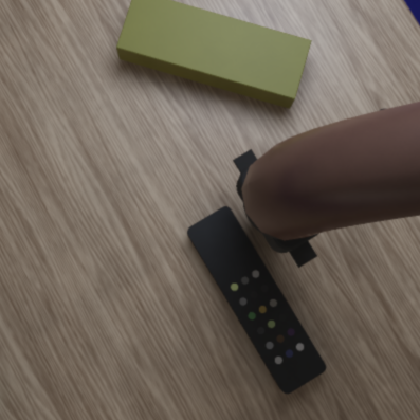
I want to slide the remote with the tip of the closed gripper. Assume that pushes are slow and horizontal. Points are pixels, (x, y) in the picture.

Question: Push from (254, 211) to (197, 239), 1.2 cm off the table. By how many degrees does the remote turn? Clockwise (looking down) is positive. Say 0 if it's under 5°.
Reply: -26

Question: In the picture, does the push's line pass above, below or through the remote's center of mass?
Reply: Above it

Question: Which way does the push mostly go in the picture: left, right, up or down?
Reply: left
